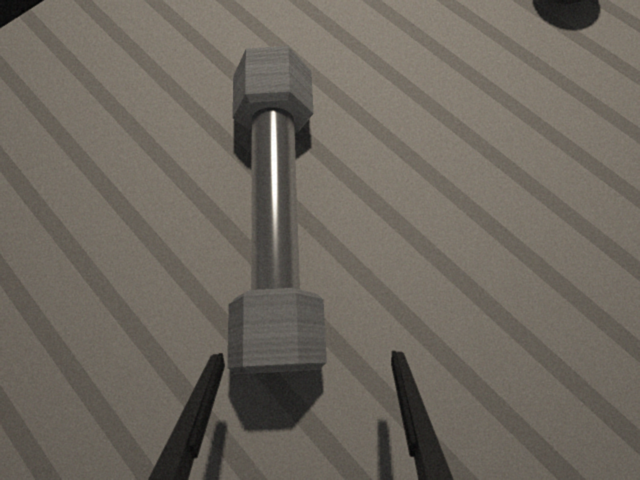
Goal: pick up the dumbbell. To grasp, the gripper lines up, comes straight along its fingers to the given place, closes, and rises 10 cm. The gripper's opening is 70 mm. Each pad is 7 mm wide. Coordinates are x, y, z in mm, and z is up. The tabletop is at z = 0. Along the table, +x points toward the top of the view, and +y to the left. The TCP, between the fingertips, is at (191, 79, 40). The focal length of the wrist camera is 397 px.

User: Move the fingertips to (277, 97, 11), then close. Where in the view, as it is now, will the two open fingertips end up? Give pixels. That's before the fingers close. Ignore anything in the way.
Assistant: (215, 198) and (341, 195)

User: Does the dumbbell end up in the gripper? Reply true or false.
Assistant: true

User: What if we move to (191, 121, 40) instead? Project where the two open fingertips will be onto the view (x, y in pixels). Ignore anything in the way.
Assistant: (124, 359) and (289, 356)

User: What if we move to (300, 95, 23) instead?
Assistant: (217, 150) and (346, 147)

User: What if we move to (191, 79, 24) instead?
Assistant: (233, 359) and (386, 357)

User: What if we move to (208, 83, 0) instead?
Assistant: (237, 326) and (370, 324)

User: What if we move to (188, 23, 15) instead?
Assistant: (354, 366) and (503, 364)

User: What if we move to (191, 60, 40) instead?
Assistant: (268, 359) and (436, 356)
